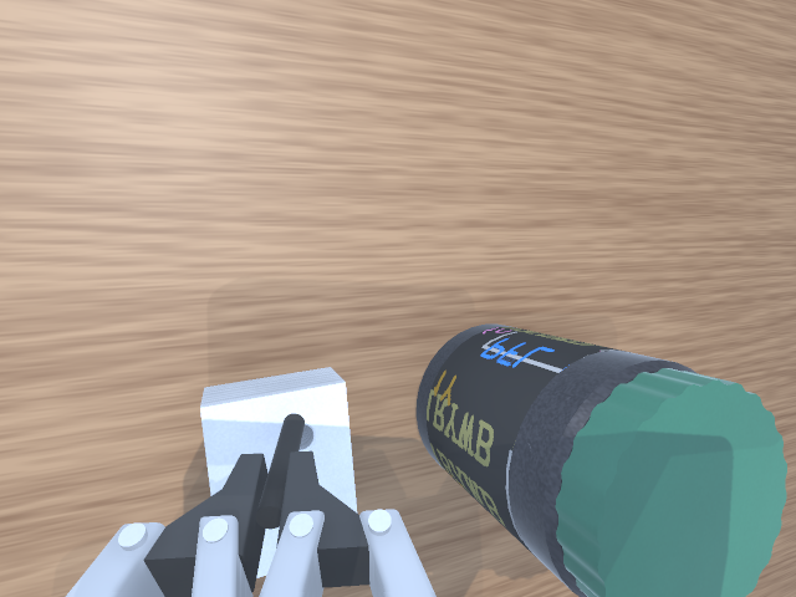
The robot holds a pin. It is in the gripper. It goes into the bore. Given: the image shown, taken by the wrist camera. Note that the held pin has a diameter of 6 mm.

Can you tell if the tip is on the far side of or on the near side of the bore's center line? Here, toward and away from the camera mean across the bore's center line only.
near side

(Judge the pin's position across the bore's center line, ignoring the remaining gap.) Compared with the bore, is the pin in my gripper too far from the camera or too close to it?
It's too close to the camera.

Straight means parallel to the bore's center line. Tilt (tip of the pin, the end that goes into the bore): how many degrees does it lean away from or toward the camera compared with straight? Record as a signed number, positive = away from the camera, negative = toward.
-9°

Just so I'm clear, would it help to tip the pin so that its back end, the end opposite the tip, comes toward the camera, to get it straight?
Yes
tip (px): [294, 422]
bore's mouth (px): [300, 438]
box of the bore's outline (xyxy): [287, 425, 314, 450]
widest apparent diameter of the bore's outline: 28 px
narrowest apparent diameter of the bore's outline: 24 px
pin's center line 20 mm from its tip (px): [282, 470]
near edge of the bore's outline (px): [296, 426]
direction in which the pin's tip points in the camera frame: [-0.08, -0.31, 0.95]
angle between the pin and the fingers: 16°
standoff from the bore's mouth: 4 mm
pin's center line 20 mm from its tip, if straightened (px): [305, 449]
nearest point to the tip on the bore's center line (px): [302, 443]
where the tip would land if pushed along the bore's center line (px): [292, 418]
